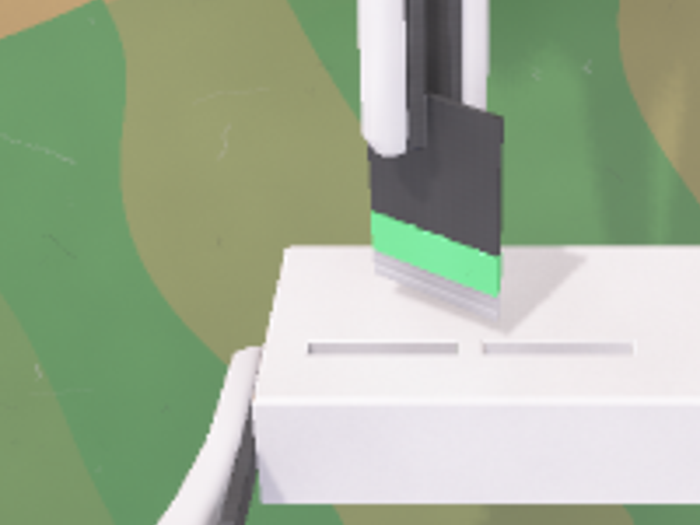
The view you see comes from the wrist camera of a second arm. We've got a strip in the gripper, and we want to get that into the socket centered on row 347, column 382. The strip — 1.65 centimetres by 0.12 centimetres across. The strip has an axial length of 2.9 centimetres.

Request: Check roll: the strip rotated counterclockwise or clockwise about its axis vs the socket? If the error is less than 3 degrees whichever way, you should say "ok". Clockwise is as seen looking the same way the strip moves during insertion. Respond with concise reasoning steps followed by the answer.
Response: Across its tip, its midline runs from (376, 270) to (498, 318)
Matched to the socket, that would run from (366, 293) to (506, 293)
So it's rolled about 28° clockwise
So: clockwise

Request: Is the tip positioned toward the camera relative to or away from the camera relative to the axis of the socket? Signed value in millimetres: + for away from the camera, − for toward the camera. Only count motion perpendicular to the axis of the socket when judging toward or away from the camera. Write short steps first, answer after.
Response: Tip at (436, 293), socket at (382, 347)
Gap along the axis ≈ 5.0 mm
Pushed straight in, it lands at (436, 326)
Its miss has a component of 17.8 px away from the camera
Scale that way ≈ 5.41 px/mm
Offset = 17.8 / 5.41 = 3.3 mm
So: 3.3

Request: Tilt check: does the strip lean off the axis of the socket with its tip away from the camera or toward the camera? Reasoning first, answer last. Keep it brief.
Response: Tip at (436, 293)
20 mm back along its center line: (433, 164)
If it were straight, that would be at (433, 149)
The difference has a component of 13.8 px toward the camera
At about 4.73 px/mm, that's 13.8 / 4.73 = 2.9 mm
Its rear end leans asin(2.9 / 20) = 8° that way, so its tip points away from the camera
So: away

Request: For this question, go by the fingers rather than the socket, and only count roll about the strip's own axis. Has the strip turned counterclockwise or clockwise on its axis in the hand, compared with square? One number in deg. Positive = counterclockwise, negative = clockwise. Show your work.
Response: Across its tip, its midline runs from (376, 270) to (498, 318)
Square in the fingers, that would run from (395, 255) to (479, 335)
So it's rolled about 24° counterclockwise
So: 24

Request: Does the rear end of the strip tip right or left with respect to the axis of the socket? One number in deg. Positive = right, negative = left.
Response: 0

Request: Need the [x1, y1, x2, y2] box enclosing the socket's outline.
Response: [306, 340, 456, 353]

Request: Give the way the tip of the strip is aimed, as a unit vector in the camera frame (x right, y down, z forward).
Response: [0.00, 0.80, 0.59]

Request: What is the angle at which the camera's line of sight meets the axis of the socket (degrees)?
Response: 50 degrees
